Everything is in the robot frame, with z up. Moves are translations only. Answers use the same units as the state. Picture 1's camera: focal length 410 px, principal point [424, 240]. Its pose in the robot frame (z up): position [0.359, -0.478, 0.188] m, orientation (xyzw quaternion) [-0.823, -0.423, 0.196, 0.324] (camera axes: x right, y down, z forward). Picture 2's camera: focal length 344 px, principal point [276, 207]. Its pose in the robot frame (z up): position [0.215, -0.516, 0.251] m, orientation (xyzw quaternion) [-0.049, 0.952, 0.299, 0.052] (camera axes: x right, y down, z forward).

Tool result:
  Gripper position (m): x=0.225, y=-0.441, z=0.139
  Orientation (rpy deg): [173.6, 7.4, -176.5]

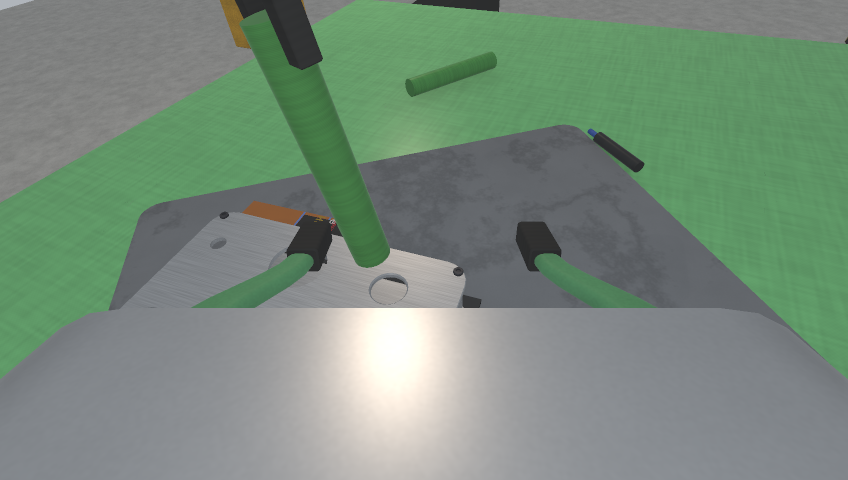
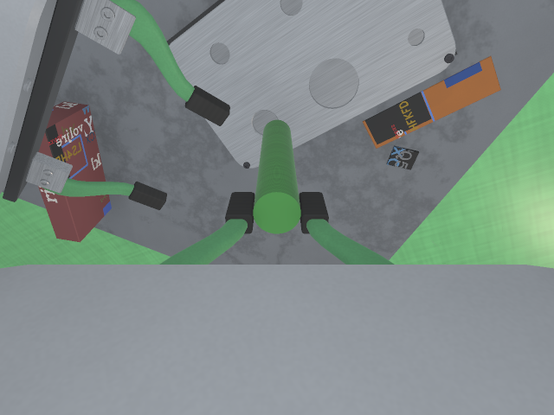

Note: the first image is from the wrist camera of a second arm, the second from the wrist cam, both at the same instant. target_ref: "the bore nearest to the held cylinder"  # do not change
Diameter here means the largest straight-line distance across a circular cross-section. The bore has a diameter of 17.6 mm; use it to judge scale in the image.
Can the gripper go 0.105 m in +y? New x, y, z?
x=0.225, y=-0.336, z=0.139
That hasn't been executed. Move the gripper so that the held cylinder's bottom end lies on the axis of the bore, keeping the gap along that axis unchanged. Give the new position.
x=0.235, y=-0.440, z=0.139
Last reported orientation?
[173.6, 7.4, -176.5]
